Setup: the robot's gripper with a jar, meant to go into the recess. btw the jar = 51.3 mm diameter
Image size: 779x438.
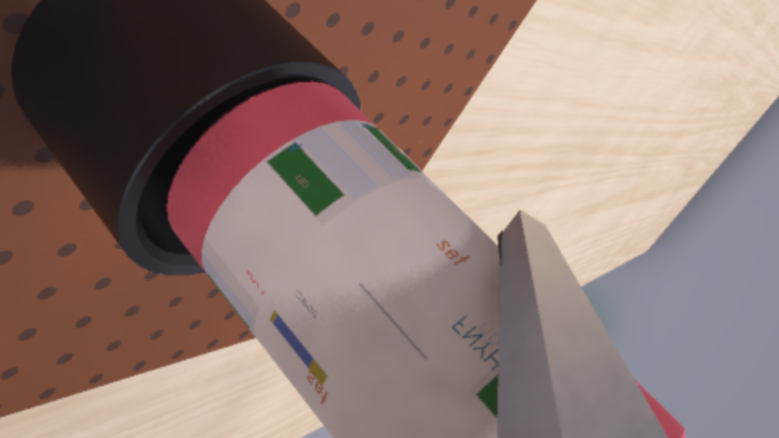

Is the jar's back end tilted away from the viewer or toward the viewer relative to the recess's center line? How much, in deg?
0°
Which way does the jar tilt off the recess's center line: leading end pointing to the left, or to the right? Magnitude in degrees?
0°
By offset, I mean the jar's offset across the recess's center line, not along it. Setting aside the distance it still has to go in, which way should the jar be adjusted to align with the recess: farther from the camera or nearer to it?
Farther
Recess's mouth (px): [254, 176]
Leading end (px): [263, 163]
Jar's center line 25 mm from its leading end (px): [324, 232]
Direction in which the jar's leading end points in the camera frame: [-0.67, -0.64, 0.38]
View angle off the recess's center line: 57°
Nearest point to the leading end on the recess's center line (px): [257, 179]
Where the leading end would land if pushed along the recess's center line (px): [260, 159]
